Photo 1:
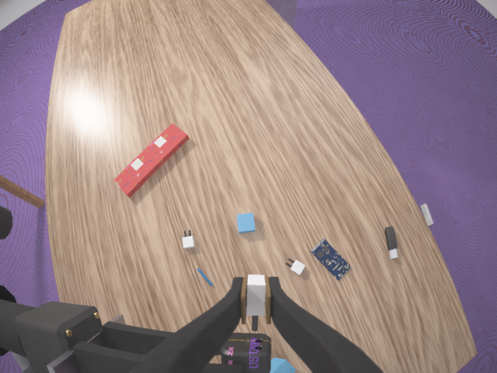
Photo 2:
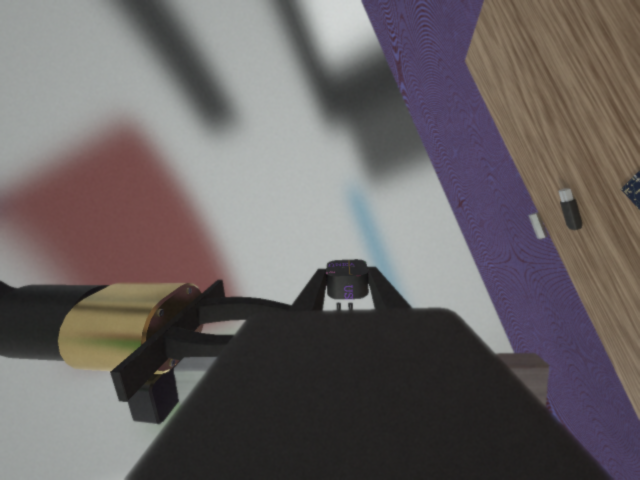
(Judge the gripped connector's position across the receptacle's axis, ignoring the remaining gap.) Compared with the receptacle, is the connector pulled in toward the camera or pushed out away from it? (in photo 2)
Pulled in
